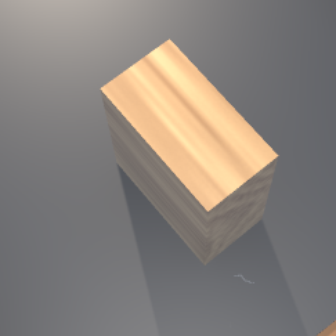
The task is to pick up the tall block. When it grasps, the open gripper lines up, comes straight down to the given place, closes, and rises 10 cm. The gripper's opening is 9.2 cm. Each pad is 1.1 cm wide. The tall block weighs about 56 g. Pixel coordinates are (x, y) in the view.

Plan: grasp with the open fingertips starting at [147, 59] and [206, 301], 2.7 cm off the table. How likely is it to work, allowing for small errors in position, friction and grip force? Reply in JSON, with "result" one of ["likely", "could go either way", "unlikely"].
{"result": "could go either way"}
